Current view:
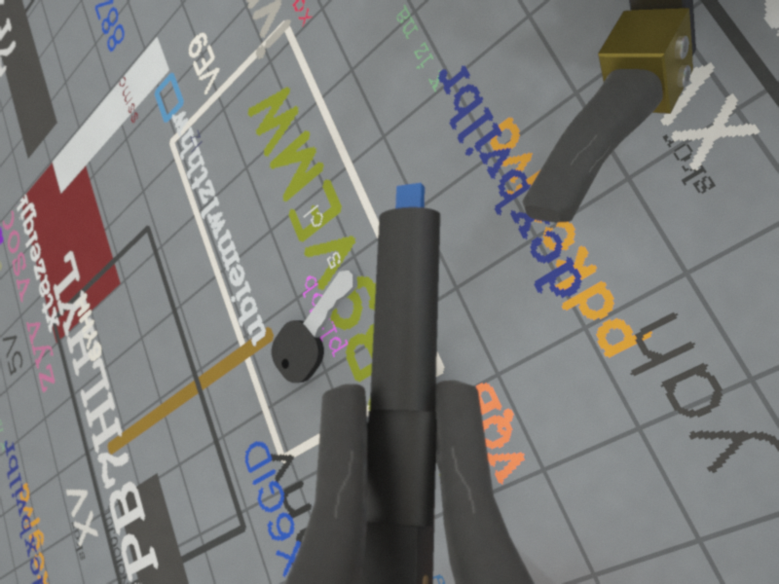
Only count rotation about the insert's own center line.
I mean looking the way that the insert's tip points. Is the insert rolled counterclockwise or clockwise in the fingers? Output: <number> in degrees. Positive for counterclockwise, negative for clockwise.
23
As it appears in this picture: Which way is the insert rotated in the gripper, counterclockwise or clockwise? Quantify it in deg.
counterclockwise, 23°
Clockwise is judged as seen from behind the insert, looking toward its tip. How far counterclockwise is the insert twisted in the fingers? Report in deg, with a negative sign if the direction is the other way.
23
